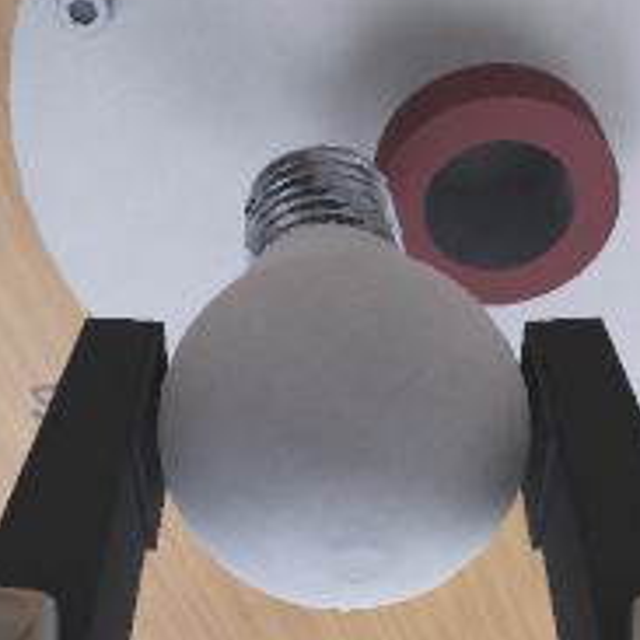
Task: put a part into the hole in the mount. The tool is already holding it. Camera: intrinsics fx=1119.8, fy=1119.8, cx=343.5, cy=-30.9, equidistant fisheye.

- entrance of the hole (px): (499, 207)
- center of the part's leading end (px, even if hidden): (318, 206)
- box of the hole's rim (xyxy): [423, 140, 575, 270]
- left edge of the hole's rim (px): (422, 216)
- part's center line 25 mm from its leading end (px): (334, 344)
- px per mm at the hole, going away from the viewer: 7.2
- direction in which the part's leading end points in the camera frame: [-0.08, -0.34, 0.94]
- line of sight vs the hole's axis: 33 degrees
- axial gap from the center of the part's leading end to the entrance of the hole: 2.2 mm
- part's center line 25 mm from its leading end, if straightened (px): (312, 345)
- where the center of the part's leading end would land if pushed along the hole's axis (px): (318, 196)
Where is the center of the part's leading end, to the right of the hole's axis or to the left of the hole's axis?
left
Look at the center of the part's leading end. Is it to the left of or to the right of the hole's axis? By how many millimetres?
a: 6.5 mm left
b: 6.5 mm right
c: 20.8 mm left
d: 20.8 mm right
c
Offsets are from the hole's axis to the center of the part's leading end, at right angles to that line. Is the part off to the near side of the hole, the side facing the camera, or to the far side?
near
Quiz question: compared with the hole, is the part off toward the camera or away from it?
Toward it
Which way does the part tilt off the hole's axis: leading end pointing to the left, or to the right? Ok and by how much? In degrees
5 degrees left
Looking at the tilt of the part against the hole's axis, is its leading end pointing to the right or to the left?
left
